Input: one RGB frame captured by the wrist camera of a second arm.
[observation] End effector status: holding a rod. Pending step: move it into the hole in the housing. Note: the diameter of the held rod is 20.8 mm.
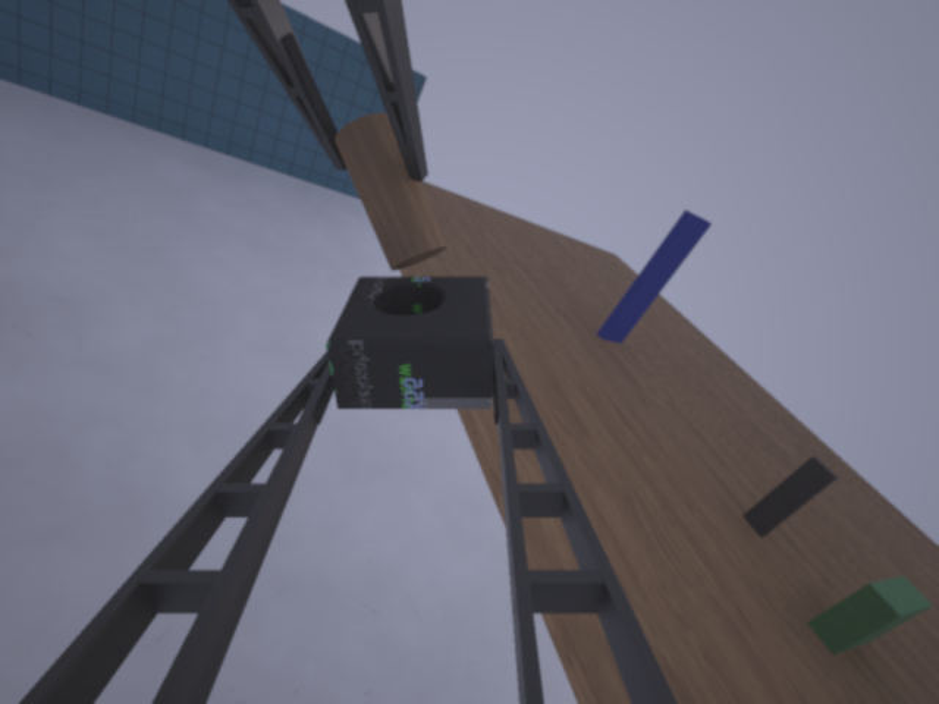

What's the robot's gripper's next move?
Tilt the rod's back end 20° to the right and 29° nearer to the camera, pivoting on its tip. Shift the rod 4.5 mm to the left and 8.8 mm nearer to the camera. Then guide it straight in.

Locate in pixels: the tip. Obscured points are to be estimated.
(419, 258)

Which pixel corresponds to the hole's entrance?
(408, 297)

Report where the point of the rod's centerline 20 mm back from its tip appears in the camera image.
(395, 203)

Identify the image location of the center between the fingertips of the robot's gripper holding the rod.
(380, 171)

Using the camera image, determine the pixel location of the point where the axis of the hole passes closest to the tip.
(406, 269)

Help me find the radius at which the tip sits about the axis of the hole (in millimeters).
9.8
